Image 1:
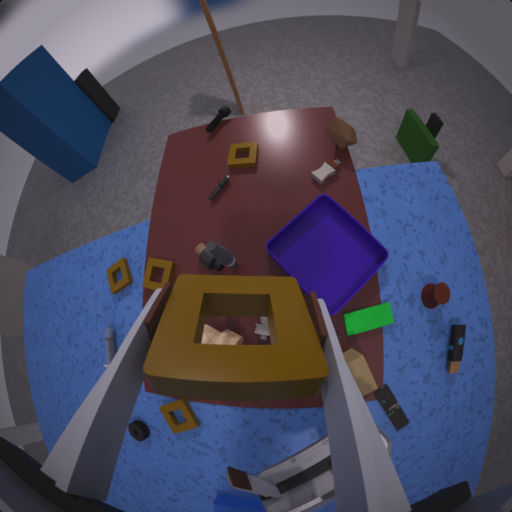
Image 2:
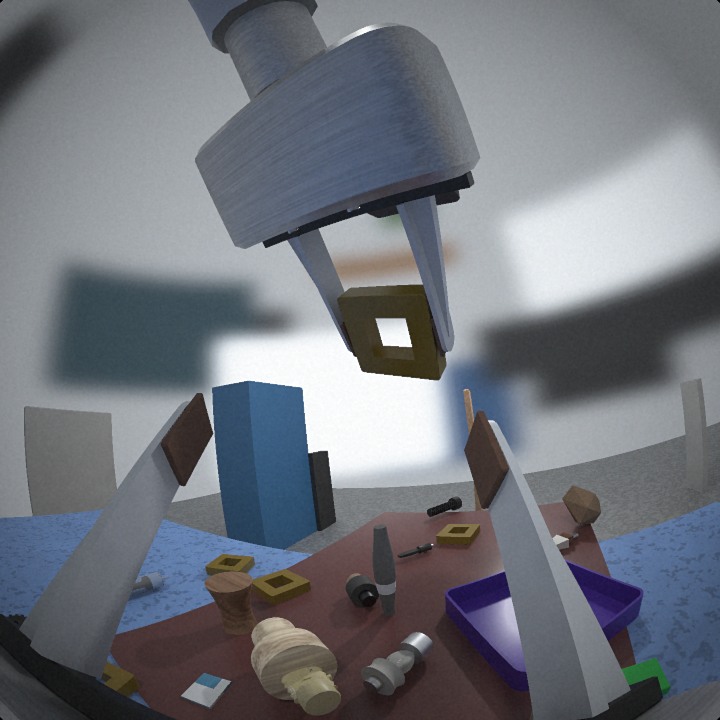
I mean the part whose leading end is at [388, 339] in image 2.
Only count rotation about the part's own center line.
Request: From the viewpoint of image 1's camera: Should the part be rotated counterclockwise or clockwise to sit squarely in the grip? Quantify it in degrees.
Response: Clockwise, 5°

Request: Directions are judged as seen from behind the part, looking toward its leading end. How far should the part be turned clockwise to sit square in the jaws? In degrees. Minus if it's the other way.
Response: 5

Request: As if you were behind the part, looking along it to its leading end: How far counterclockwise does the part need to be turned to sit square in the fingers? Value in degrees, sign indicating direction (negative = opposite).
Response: -5

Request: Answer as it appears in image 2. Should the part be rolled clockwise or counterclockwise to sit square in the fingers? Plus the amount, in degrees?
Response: Counterclockwise, 5°
